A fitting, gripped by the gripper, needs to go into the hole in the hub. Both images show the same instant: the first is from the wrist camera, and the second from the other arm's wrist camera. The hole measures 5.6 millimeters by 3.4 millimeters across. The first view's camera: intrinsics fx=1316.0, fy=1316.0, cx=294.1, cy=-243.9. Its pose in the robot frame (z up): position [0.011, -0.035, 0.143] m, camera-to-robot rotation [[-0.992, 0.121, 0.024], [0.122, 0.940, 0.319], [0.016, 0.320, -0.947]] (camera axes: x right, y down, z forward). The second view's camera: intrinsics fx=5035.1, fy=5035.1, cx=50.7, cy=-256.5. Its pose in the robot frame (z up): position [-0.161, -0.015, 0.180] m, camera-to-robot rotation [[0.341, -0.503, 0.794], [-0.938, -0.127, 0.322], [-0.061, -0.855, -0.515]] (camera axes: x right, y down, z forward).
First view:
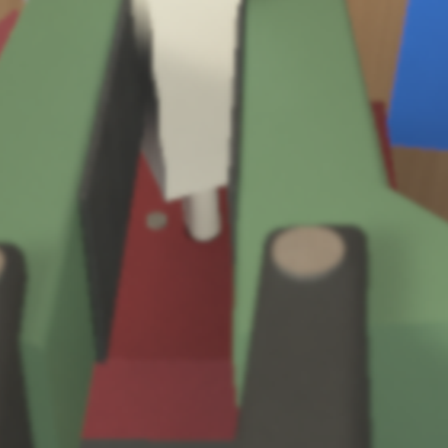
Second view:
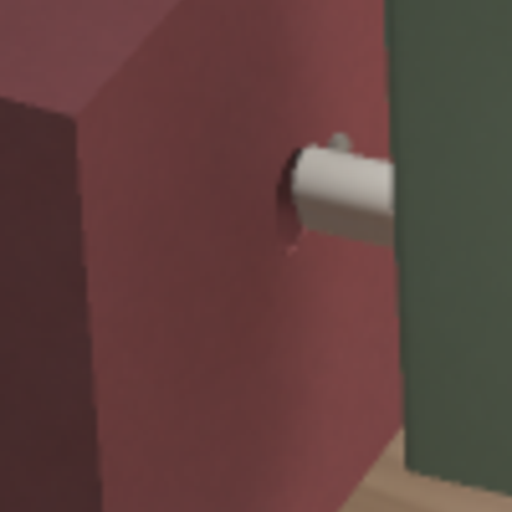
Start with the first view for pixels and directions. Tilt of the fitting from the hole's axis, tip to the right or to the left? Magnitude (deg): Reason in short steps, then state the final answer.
Tip at (201, 224)
20 mm back along its center line: (187, 49)
If it were straight, that would be at (203, 50)
The difference has a component of 16.4 px to the left
At about 10.44 px/mm, that's 16.4 / 10.44 = 1.6 mm
Its rear end leans asin(1.6 / 20) = 5° that way, so its tip points to the right
Answer: right, 5 deg

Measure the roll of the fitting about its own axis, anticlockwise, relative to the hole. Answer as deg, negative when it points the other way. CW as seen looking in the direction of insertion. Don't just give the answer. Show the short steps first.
Across its tip, its midline runs from (187, 228) to (215, 220)
Matched to the hole, that would run from (187, 224) to (216, 223)
So it's rolled about 20° anticlockwise
Answer: 20

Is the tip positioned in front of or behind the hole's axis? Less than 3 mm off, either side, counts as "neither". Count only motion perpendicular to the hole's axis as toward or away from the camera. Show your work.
The first view: tip at (201, 224), hole at (202, 223)
The second view: tip at (306, 187), hole at (293, 202)
Let g be the gap along the axis, d the offset away from the first view's camera, and s the offset to the right in the first view
s ≈ 0.0 mm
In the first view it looks -0.1 mm out along the axis: 0.79 g + 0.62 d = -0.1
In the second view it looks -0.9 mm across the axis (down is positive): 0.74 d + 0.67 s = -0.9
Solving: g = 0.8 mm, d = -1.2 mm
Answer: neither

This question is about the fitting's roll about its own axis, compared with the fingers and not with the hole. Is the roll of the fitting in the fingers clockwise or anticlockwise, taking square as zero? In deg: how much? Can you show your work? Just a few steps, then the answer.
Across its tip, its midline runs from (187, 228) to (215, 220)
Square in the fingers, that would run from (187, 224) to (216, 223)
So it's rolled about 20° anticlockwise
Answer: anticlockwise, 20 deg

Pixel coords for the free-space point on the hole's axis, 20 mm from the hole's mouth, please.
(203, 51)

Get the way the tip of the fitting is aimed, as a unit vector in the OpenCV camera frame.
[0.05, 0.95, 0.31]

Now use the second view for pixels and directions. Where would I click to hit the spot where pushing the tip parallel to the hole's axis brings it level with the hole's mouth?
(292, 183)

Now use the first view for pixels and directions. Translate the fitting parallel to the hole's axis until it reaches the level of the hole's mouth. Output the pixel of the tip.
(201, 230)
